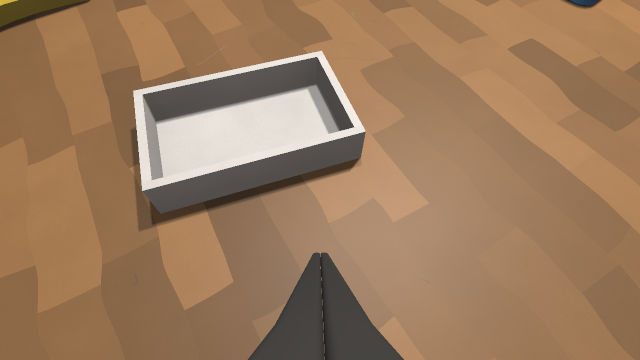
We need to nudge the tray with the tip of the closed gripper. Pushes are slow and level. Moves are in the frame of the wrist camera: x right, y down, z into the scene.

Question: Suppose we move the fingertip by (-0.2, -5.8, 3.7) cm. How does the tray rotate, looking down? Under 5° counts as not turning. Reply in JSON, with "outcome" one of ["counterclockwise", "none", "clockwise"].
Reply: {"outcome": "counterclockwise"}
